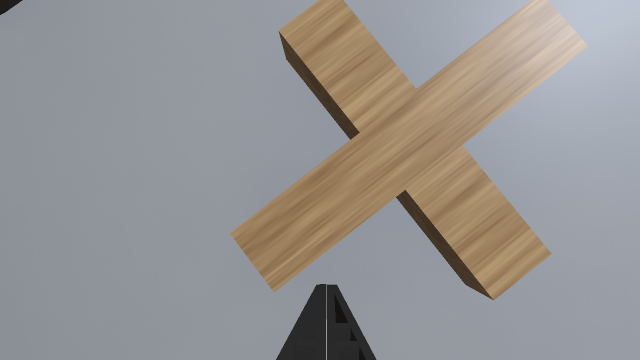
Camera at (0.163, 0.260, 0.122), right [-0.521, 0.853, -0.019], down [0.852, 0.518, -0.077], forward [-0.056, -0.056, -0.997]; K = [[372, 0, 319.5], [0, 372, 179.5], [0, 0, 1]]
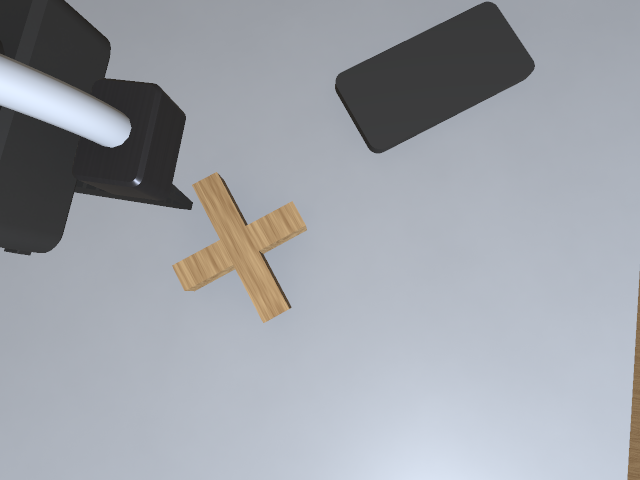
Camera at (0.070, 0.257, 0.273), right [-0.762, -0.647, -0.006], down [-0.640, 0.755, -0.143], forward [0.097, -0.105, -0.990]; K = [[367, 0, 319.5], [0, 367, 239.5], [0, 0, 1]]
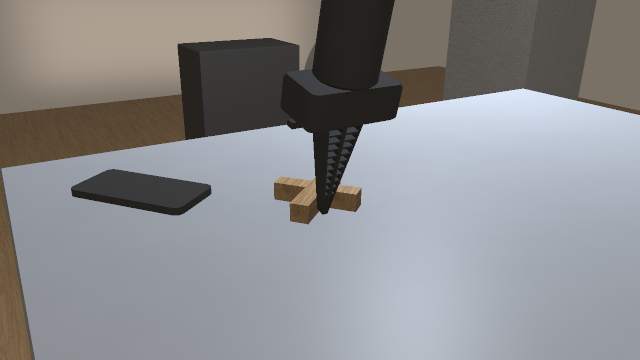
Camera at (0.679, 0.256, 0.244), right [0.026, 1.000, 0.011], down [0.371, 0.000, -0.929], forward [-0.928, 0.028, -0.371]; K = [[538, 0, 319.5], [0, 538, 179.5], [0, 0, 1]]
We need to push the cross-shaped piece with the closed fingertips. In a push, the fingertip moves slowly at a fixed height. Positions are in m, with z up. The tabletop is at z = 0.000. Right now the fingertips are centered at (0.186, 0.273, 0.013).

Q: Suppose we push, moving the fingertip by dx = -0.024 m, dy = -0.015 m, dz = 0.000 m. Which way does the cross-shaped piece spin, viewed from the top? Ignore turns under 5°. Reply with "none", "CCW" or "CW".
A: CW
